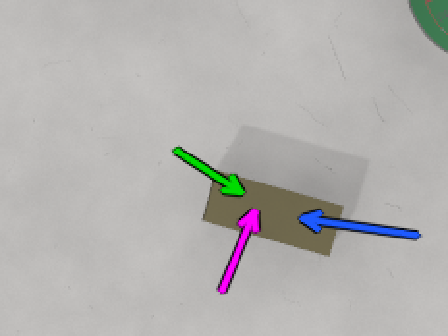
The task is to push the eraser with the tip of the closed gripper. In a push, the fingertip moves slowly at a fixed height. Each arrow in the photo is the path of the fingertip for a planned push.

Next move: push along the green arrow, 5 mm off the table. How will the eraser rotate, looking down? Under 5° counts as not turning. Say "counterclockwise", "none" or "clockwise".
none

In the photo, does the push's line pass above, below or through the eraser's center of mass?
Through it

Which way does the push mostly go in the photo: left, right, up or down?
right
